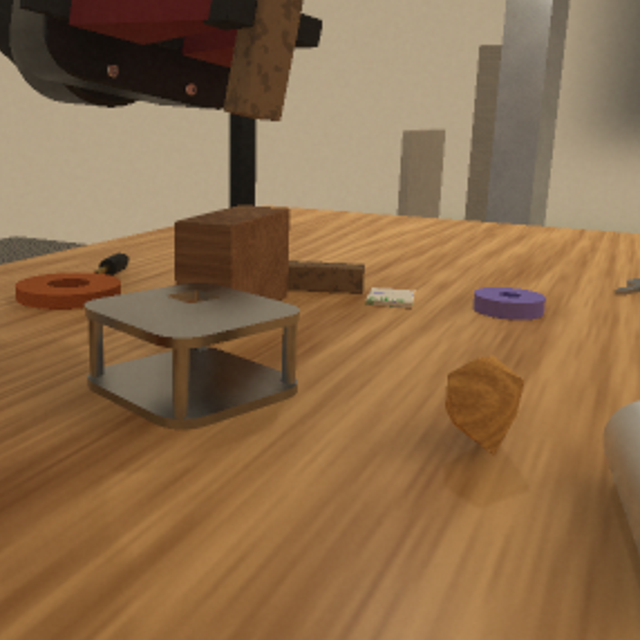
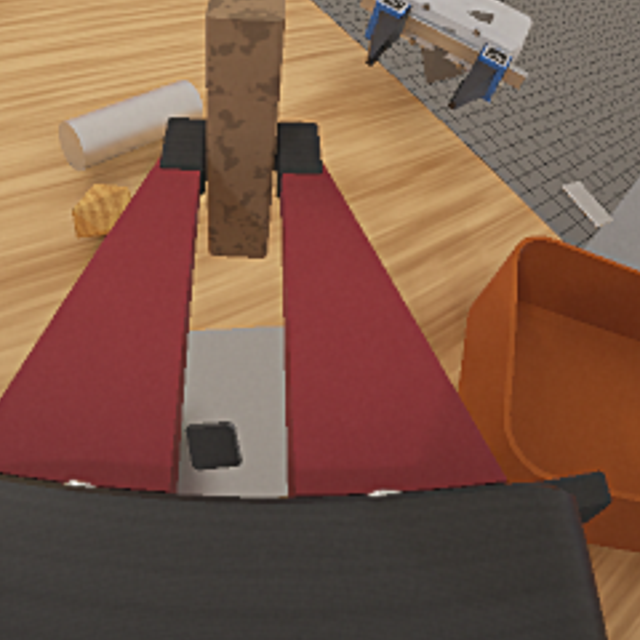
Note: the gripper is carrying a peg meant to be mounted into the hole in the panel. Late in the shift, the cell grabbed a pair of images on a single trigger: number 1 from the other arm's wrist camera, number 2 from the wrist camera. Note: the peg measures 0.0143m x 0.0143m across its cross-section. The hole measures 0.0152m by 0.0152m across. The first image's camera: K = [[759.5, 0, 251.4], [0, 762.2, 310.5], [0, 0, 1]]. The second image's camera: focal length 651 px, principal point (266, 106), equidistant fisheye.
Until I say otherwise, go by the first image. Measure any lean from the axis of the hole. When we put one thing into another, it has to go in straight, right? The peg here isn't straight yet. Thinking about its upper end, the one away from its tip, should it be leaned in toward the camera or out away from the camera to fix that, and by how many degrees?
In toward the camera, 3.3 degrees.
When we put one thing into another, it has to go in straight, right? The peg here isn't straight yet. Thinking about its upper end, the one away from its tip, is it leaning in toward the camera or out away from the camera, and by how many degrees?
Out away from the camera, 3.3 degrees.
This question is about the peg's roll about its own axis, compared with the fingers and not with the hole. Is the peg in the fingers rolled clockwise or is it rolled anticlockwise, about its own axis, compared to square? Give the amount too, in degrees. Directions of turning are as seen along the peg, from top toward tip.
2.2° clockwise
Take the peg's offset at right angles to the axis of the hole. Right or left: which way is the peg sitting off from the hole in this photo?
right
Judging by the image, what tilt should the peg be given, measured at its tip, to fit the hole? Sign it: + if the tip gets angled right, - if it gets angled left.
10.0°
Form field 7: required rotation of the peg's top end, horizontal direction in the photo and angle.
Left, 10.0°
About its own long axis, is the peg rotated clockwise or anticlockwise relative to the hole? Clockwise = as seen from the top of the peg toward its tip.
clockwise
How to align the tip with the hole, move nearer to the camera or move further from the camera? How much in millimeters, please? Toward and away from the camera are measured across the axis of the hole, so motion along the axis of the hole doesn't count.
24 mm further
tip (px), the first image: (251, 116)
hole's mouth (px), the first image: (193, 296)
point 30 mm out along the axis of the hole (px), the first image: (193, 213)
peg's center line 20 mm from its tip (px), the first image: (263, 50)
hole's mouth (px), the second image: (213, 445)
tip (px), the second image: (239, 235)
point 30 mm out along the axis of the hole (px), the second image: (233, 405)
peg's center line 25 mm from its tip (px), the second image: (241, 159)
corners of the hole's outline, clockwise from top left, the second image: (184, 424), (233, 420), (243, 465), (192, 470)
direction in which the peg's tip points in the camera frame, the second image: [-0.05, 0.80, 0.59]
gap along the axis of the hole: 63 mm
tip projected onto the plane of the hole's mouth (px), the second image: (199, 358)
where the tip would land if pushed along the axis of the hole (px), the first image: (248, 313)
